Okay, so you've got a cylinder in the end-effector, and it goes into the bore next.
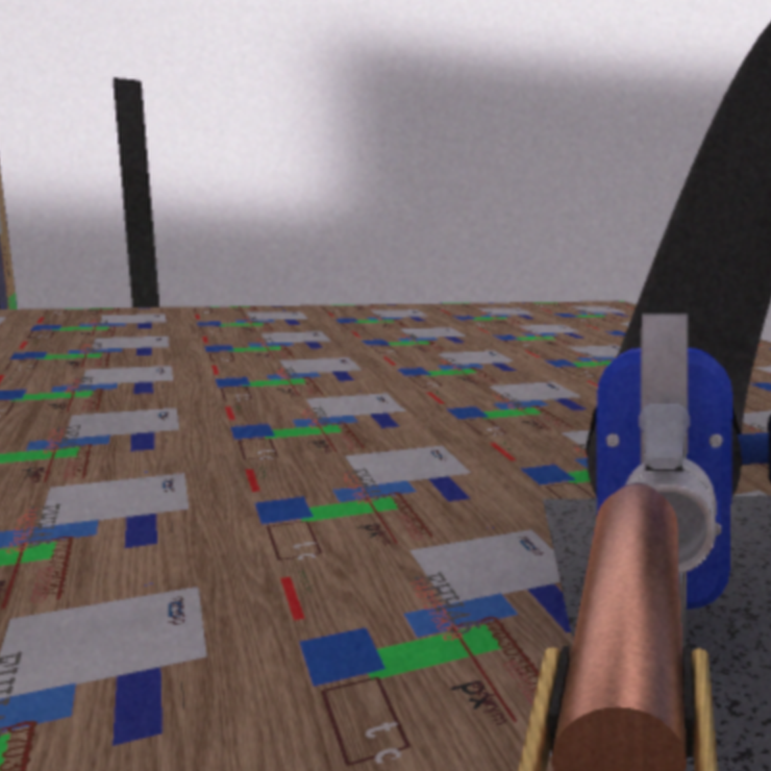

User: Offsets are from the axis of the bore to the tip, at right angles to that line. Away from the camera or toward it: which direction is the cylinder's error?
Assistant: Toward the camera.
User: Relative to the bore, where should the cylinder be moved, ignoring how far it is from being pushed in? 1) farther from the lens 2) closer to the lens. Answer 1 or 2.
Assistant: 1
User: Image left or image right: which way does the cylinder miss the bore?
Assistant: Image left
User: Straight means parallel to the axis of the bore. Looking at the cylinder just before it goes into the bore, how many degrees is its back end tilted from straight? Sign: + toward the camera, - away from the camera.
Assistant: -8°
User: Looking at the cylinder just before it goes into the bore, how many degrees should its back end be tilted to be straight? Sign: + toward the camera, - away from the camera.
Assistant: +8°
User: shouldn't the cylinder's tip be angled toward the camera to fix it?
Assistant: no
